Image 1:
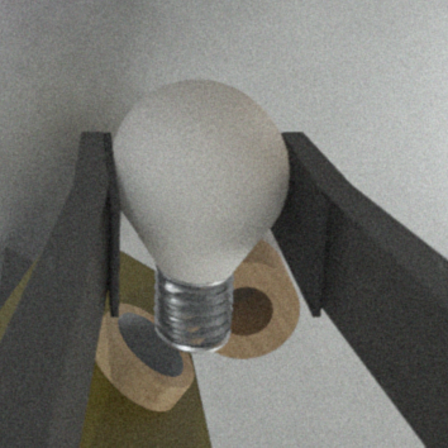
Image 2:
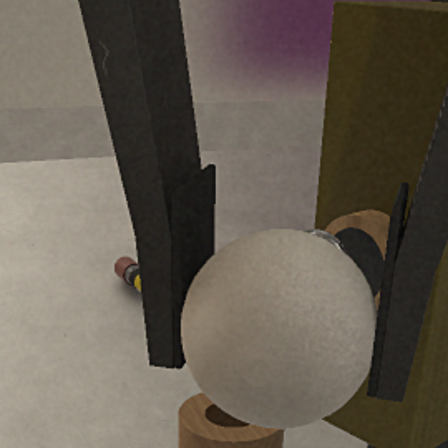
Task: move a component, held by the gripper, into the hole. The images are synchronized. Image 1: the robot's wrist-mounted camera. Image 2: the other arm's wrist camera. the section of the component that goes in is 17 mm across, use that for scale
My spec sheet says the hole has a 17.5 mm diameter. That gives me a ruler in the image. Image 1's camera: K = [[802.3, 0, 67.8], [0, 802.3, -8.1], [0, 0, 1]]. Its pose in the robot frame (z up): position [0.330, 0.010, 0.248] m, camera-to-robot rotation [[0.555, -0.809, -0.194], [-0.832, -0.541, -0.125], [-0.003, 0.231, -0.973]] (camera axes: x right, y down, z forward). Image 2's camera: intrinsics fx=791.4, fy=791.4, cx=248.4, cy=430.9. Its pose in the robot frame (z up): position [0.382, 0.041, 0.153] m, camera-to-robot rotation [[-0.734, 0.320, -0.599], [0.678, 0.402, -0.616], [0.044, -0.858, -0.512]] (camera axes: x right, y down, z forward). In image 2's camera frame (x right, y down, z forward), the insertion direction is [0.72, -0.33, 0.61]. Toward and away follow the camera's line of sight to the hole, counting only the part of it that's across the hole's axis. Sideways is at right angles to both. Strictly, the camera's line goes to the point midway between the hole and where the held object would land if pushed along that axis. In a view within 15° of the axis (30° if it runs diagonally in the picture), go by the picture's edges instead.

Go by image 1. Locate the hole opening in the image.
(150, 343)
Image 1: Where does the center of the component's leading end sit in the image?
(192, 330)
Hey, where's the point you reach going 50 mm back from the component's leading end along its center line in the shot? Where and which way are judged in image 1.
(200, 115)
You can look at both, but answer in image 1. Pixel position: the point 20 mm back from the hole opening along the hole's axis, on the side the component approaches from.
(202, 276)
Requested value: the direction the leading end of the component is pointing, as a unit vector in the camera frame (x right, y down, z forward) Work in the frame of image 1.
[0.00, 0.98, 0.22]
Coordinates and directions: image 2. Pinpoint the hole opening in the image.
(354, 266)
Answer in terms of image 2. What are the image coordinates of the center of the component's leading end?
(313, 263)
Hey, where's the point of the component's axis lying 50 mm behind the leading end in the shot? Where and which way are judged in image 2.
(266, 356)
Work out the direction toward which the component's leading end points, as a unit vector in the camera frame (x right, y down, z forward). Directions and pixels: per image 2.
[0.23, -0.50, 0.83]
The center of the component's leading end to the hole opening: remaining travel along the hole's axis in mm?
8 mm
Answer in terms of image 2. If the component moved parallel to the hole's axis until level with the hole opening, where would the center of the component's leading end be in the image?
(337, 256)
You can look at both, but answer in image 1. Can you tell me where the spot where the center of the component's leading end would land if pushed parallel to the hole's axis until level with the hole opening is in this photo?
(171, 357)
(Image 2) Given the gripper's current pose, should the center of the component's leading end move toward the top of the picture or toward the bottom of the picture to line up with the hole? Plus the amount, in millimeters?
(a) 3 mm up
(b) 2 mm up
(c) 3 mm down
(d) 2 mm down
c
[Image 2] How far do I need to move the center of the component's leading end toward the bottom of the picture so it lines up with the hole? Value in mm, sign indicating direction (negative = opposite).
3
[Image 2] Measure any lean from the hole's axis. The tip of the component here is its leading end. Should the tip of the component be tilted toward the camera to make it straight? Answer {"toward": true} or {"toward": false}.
{"toward": true}
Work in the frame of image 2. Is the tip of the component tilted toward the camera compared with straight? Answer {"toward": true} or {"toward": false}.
{"toward": false}
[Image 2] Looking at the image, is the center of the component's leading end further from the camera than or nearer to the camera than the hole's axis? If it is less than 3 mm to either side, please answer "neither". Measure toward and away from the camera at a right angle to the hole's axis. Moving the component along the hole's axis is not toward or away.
Further
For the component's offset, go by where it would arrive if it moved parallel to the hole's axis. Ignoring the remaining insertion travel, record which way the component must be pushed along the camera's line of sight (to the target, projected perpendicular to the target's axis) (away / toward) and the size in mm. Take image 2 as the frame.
Toward, 4 mm
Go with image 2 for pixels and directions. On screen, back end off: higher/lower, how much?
Lower, 15°
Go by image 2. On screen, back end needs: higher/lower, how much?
Higher, 15°
